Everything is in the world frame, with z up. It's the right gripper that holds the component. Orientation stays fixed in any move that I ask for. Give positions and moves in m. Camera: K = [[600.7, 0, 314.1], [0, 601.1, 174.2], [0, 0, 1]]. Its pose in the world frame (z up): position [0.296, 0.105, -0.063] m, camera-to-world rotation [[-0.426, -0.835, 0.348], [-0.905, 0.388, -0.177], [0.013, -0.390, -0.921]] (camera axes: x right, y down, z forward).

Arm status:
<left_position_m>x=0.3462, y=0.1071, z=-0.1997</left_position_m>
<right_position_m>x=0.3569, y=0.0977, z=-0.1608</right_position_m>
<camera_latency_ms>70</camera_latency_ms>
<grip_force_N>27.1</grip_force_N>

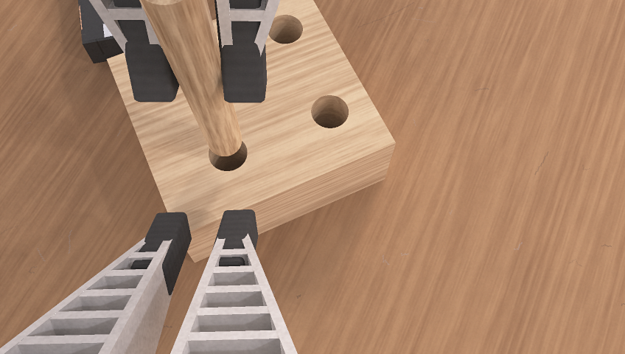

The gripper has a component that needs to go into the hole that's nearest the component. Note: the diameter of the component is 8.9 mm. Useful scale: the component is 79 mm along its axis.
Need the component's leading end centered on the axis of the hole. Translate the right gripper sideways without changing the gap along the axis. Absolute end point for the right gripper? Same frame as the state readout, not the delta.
x=0.3565, y=0.0979, z=-0.1608
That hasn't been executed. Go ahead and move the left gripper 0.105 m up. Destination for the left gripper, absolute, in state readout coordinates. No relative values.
x=0.3462, y=0.1071, z=-0.0947
